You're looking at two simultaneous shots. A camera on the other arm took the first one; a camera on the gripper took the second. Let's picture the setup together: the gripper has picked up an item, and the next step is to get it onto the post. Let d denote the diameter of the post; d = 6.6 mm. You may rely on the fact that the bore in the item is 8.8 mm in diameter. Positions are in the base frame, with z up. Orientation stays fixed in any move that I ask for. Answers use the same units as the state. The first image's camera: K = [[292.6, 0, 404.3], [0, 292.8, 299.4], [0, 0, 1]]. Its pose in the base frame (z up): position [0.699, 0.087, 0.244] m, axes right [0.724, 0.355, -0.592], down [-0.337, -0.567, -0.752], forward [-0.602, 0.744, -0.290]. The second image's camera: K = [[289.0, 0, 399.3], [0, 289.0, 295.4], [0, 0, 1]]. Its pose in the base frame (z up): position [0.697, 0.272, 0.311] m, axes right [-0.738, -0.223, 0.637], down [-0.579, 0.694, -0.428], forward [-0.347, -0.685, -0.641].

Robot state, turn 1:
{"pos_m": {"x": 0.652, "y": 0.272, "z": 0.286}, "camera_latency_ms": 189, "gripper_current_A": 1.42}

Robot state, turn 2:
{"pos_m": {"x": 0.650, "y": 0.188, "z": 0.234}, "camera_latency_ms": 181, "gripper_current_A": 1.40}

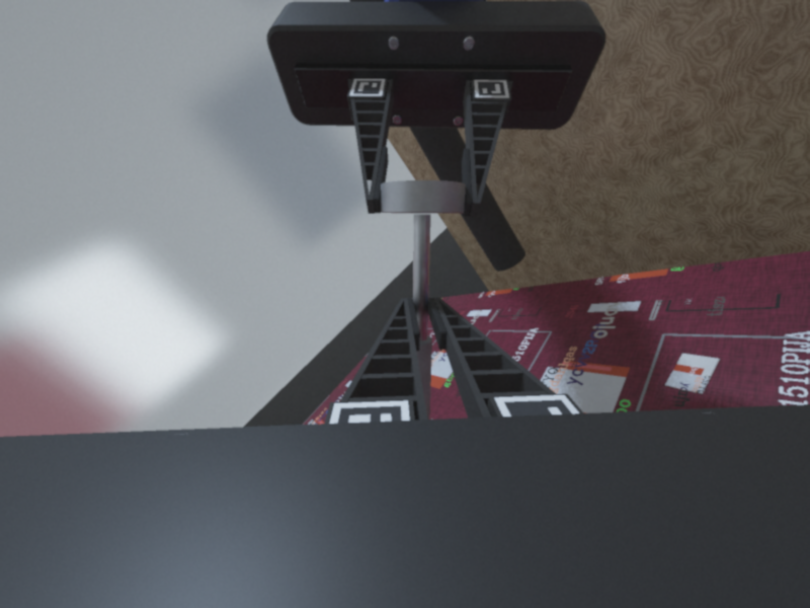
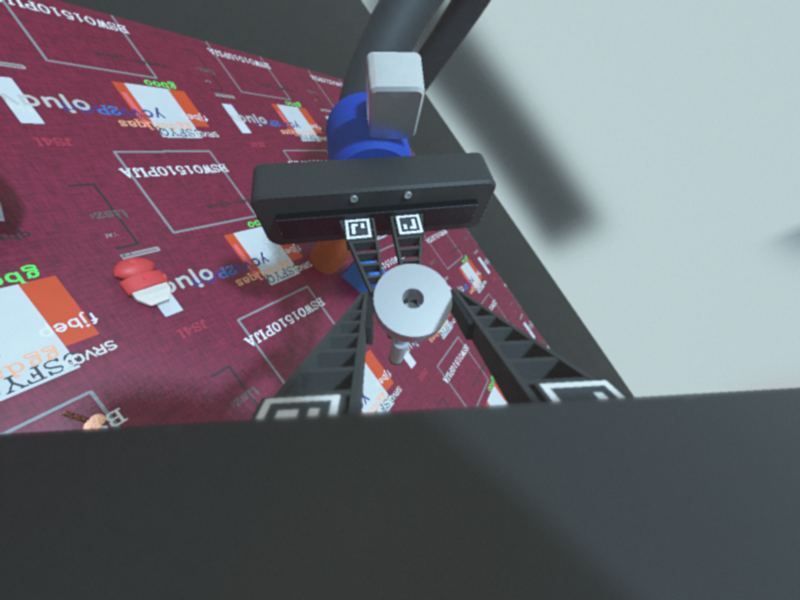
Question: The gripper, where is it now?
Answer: {"x": 0.650, "y": 0.188, "z": 0.234}
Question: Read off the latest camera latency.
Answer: 181 ms
